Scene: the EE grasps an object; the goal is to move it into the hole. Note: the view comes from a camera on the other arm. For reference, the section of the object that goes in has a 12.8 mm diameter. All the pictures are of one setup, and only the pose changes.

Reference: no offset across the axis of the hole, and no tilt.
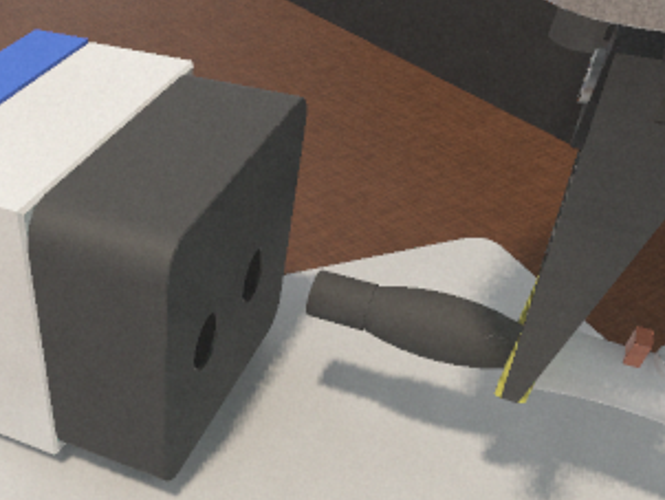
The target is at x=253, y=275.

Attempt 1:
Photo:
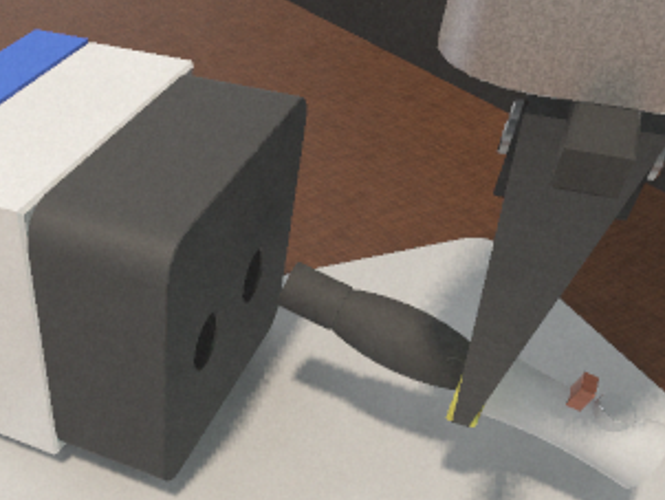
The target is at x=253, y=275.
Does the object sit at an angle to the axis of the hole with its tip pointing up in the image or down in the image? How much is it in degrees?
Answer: Up, 10°

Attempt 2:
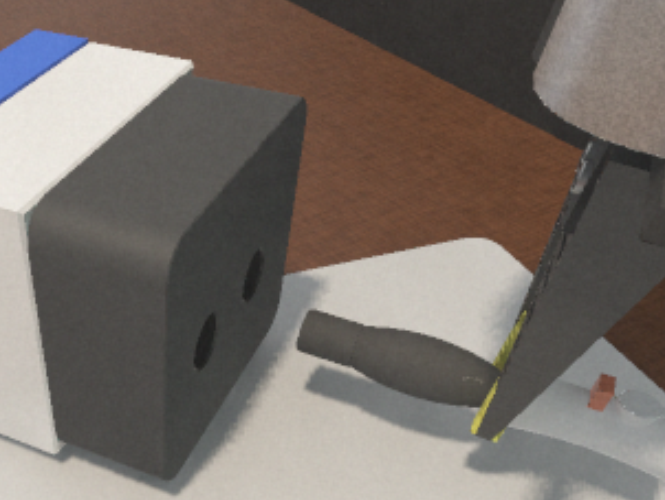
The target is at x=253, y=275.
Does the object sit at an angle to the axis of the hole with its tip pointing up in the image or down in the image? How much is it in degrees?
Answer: Up, 1°

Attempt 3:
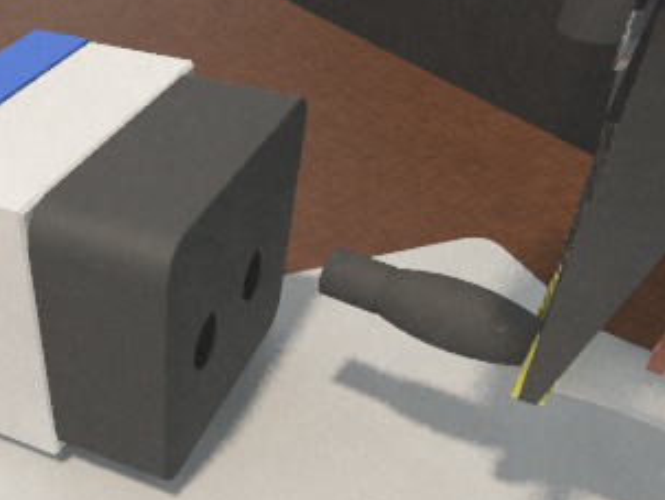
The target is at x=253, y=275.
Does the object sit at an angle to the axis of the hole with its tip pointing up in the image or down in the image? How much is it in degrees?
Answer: Up, 5°

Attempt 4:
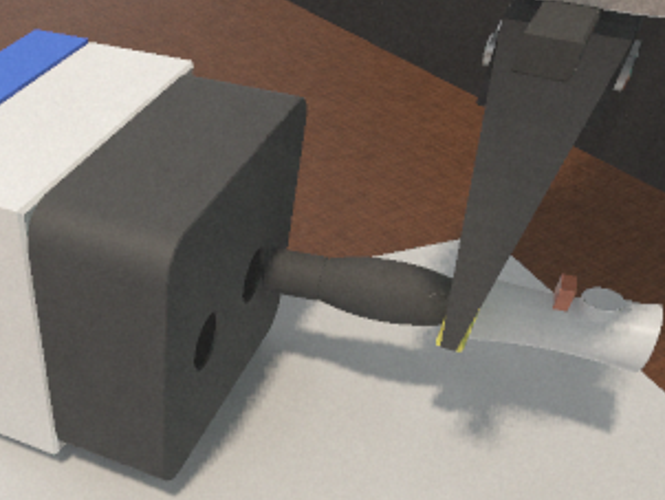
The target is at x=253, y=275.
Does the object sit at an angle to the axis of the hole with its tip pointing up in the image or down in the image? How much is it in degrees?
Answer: Down, 4°
